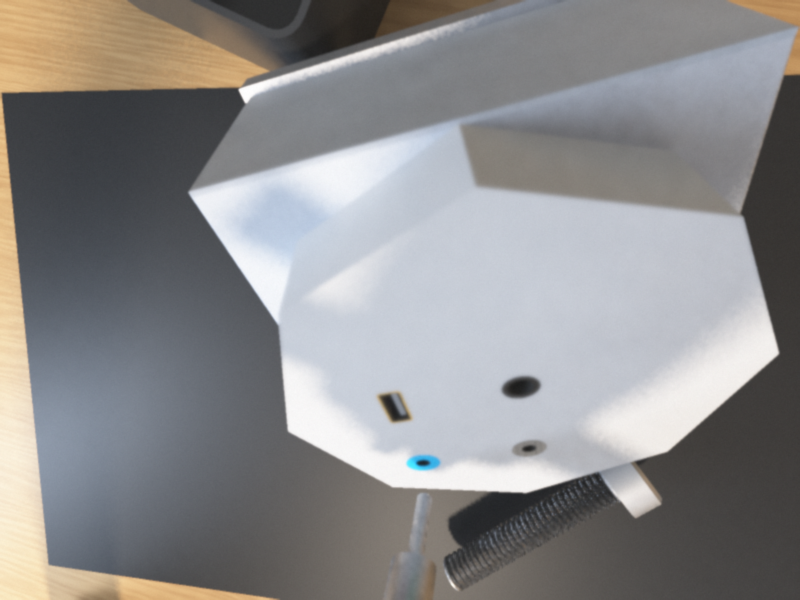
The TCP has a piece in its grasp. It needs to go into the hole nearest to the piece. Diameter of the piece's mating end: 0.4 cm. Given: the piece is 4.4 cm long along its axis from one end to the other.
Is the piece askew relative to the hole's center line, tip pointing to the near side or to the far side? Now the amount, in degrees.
Far side, 10.7 degrees
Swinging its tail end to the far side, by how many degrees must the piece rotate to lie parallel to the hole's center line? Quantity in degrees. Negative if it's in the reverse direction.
10.7
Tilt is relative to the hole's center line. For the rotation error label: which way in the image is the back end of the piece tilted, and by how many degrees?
Left, 11.3°
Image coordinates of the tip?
(425, 495)
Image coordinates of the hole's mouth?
(423, 463)
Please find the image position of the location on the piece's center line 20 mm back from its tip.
(412, 573)
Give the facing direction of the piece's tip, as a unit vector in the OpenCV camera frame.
[0.19, -0.55, 0.81]
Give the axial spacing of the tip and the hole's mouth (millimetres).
9.3 mm
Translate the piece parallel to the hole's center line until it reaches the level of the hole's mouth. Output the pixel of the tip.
(423, 463)
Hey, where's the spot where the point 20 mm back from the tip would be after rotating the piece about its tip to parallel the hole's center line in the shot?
(429, 580)
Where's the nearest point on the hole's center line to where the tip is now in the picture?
(424, 495)
